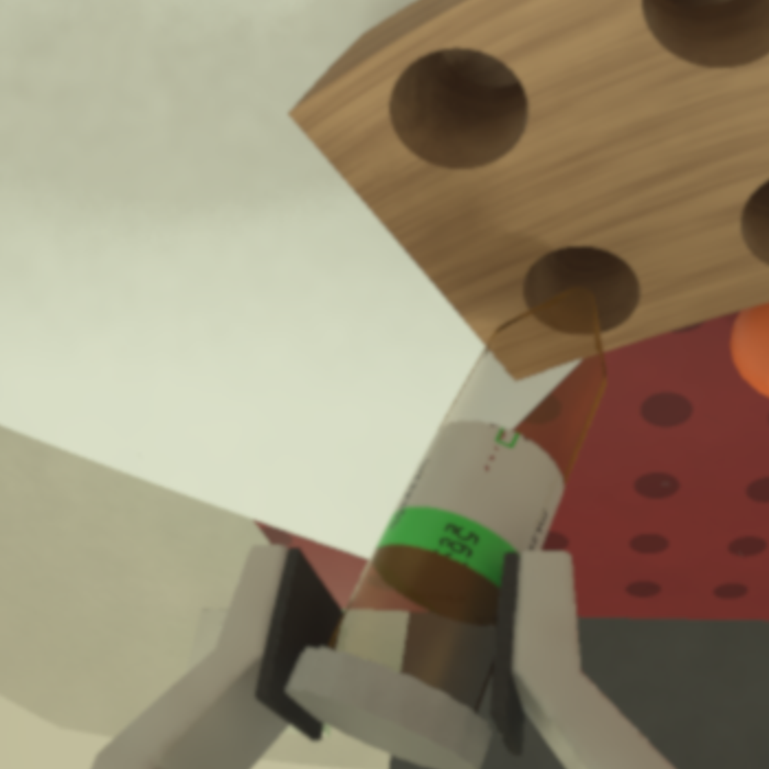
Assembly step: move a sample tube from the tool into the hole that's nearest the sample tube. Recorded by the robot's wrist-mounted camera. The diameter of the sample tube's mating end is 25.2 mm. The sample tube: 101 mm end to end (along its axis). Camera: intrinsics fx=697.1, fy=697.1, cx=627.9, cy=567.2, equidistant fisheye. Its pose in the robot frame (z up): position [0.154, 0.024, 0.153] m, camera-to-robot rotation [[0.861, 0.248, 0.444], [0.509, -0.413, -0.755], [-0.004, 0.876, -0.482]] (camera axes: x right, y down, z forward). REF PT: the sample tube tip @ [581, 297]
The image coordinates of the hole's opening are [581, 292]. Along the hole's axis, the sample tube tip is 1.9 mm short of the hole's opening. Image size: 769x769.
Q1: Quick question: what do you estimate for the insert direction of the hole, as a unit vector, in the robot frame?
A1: [0.00, 0.00, -1.00]

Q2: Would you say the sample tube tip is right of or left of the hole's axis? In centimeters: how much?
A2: 0.01 cm right

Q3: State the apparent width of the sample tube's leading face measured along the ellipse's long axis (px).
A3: 28

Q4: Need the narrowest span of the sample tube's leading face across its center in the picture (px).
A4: 21

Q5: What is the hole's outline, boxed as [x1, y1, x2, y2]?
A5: [523, 245, 640, 335]

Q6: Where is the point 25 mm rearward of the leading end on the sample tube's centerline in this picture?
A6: [542, 373]

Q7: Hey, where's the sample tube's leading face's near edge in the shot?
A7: [582, 287]

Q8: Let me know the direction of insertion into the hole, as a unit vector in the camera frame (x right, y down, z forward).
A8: [0.00, -0.88, 0.48]

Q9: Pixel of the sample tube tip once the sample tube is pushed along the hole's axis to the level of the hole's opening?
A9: [581, 292]
